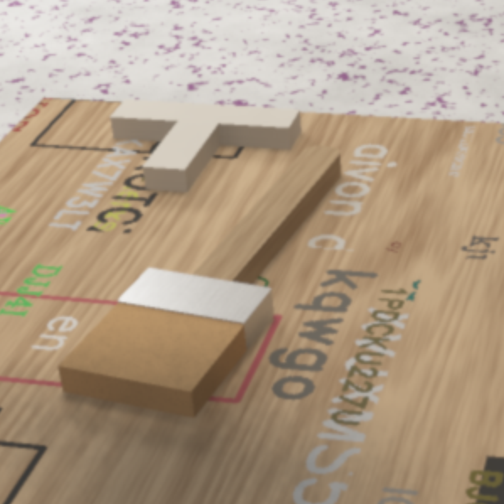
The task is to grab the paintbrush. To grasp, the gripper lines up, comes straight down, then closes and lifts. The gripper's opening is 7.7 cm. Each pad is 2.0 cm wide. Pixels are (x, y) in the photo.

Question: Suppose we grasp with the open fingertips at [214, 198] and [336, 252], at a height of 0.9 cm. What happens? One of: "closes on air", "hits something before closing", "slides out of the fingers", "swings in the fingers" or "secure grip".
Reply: secure grip
